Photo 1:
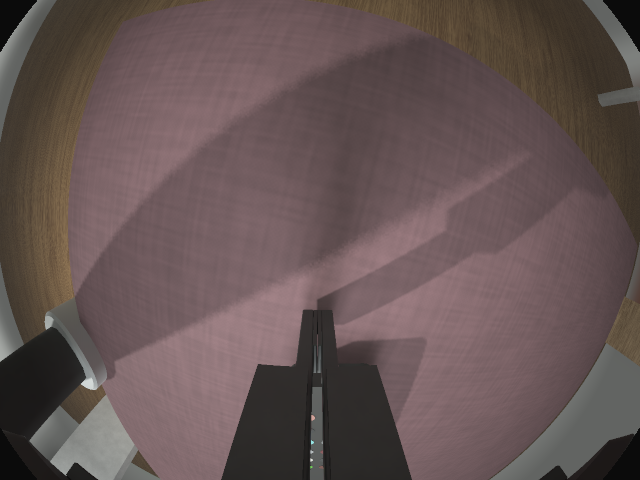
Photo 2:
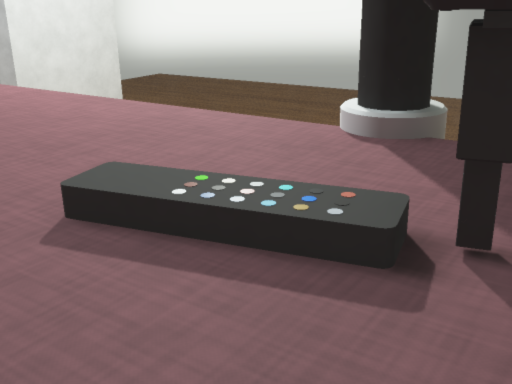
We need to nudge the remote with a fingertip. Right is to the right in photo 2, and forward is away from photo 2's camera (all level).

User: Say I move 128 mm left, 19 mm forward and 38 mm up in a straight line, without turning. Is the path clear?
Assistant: No.
